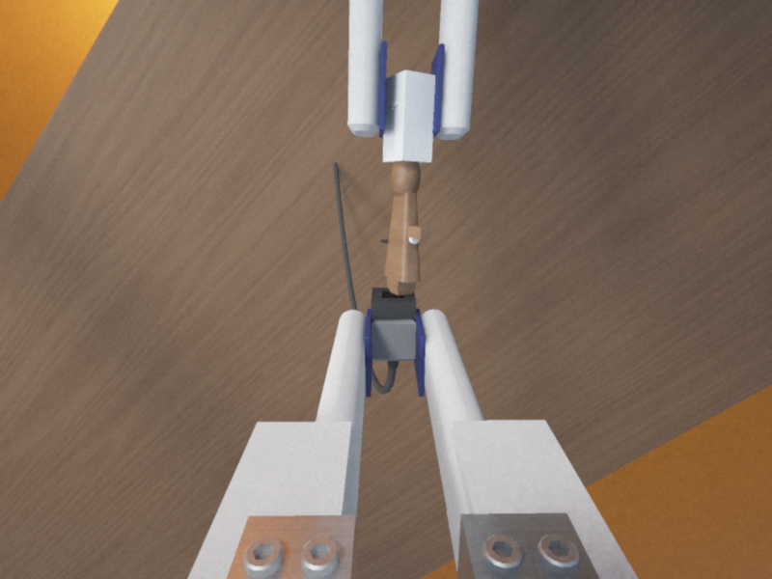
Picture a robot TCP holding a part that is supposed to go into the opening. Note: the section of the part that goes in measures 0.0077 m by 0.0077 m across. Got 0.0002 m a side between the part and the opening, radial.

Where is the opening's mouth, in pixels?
[393, 294]
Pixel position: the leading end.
[401, 293]
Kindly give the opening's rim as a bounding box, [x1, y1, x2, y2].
[382, 290, 404, 298]
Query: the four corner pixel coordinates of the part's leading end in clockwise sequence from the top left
[390, 292], [403, 291], [411, 294], [398, 295]
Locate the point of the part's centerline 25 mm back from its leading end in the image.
[404, 224]
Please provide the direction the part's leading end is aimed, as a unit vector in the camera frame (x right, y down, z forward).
[-0.03, 0.98, 0.22]
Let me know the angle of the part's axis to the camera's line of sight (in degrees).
77
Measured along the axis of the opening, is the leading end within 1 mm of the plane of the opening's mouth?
yes
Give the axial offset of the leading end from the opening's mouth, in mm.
1
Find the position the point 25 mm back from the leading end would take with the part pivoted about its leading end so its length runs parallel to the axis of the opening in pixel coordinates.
[401, 225]
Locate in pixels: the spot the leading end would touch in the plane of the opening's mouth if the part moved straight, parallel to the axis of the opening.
[401, 294]
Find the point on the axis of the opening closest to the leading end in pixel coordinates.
[393, 292]
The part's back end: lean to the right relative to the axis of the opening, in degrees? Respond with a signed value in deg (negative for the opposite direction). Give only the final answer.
2
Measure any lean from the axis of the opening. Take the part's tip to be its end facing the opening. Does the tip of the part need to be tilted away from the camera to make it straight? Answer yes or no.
yes
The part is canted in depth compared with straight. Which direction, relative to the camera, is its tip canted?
Toward the camera
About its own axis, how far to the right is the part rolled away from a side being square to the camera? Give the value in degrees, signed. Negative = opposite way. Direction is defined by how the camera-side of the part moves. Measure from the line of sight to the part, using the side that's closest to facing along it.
31
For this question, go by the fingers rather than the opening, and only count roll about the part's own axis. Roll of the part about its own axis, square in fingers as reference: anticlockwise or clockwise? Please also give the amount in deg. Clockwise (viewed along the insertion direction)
28° anticlockwise
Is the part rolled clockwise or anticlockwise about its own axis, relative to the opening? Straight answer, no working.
anticlockwise
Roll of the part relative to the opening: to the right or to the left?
right
